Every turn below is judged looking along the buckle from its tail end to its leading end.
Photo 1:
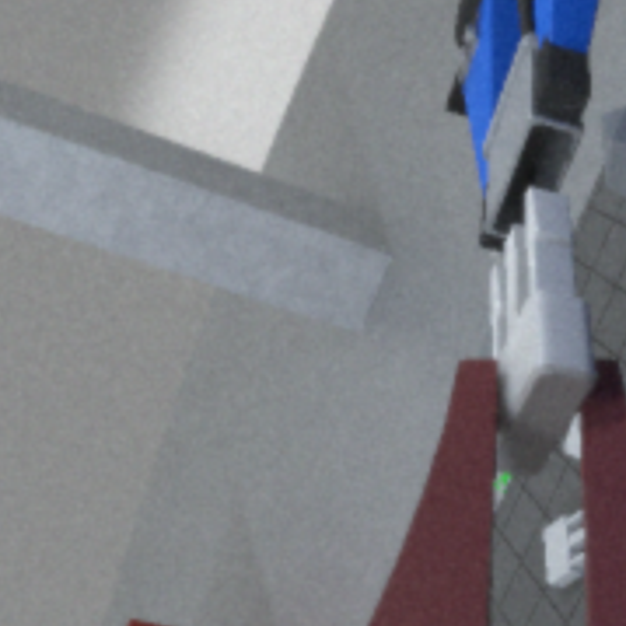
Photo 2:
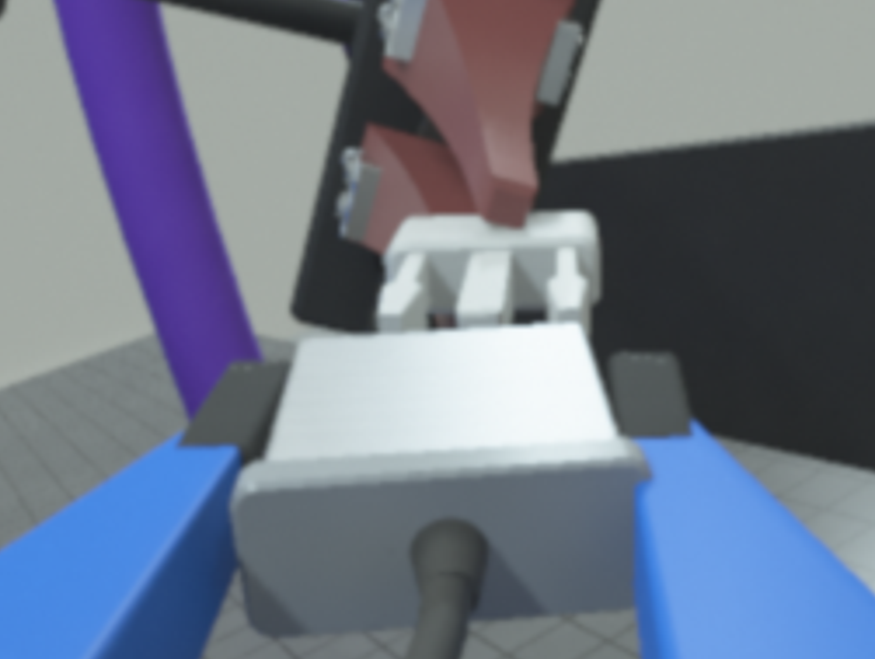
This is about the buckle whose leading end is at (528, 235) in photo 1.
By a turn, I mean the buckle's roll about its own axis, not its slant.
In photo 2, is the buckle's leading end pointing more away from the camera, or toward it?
Toward
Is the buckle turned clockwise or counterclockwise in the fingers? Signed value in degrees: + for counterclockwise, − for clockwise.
-19.4
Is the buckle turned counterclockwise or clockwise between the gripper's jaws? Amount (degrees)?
19.4° clockwise
